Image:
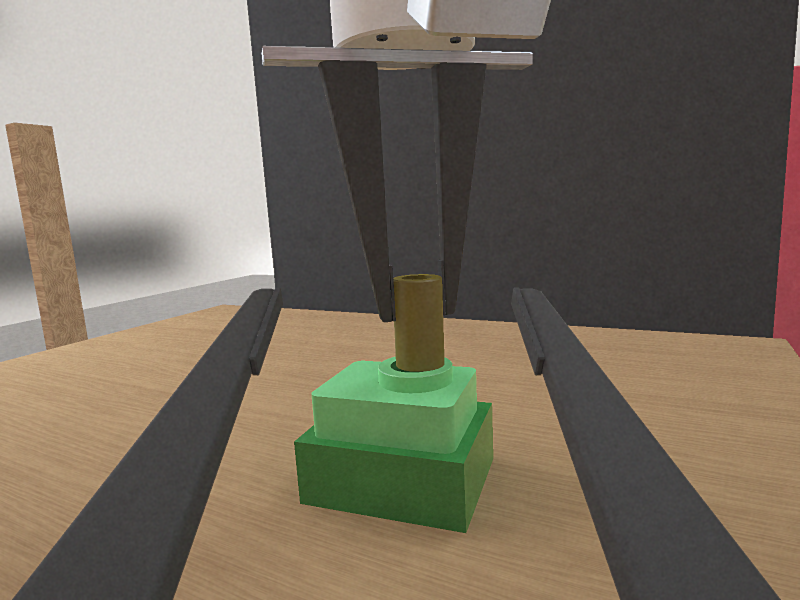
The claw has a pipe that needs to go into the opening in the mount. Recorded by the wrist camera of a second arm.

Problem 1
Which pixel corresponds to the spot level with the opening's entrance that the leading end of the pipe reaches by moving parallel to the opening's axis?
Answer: (420, 364)

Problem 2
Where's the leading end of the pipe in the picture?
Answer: (420, 363)

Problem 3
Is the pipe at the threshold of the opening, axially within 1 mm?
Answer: Yes

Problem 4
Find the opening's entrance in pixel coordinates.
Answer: (414, 364)

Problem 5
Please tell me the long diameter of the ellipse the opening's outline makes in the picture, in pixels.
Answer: 49 px

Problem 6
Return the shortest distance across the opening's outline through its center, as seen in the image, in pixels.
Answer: 15 px

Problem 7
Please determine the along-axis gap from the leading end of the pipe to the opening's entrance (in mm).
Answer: 0.3 mm

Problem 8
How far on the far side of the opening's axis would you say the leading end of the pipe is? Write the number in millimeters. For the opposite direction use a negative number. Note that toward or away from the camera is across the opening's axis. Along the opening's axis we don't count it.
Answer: -0.4

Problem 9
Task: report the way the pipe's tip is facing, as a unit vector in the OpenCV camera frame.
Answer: [0.05, 0.98, 0.17]
